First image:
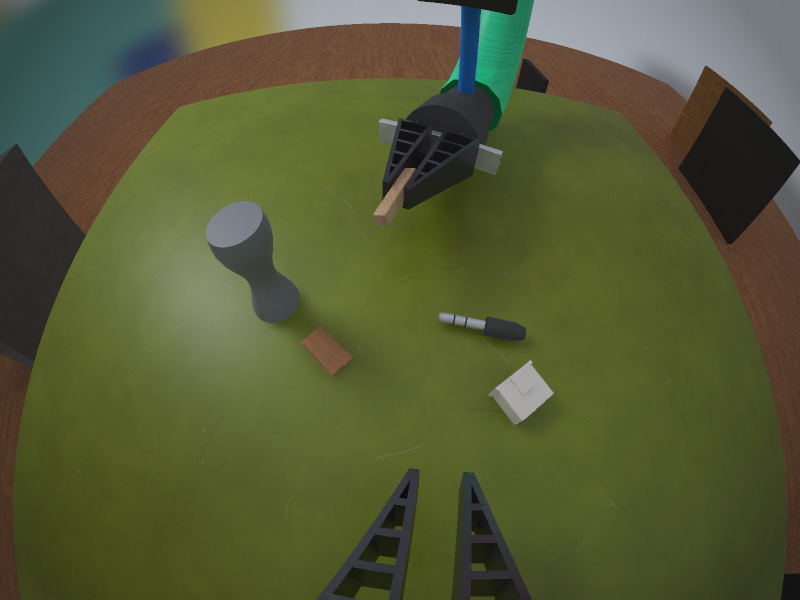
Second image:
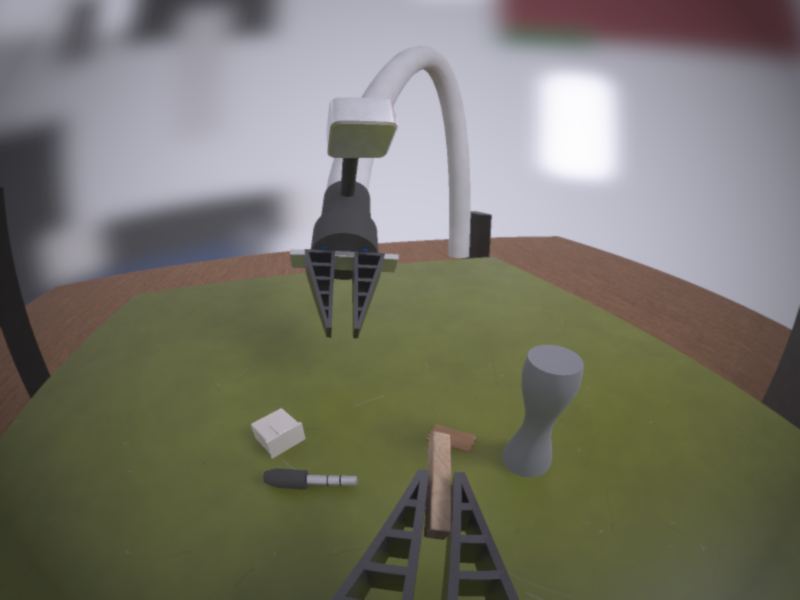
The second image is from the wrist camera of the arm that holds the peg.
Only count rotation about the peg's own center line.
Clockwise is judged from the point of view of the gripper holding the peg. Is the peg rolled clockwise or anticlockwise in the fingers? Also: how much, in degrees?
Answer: 15° clockwise
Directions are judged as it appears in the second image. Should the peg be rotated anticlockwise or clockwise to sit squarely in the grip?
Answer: Anticlockwise
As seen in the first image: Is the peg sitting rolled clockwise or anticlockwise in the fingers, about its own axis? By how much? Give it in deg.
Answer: 15° anticlockwise
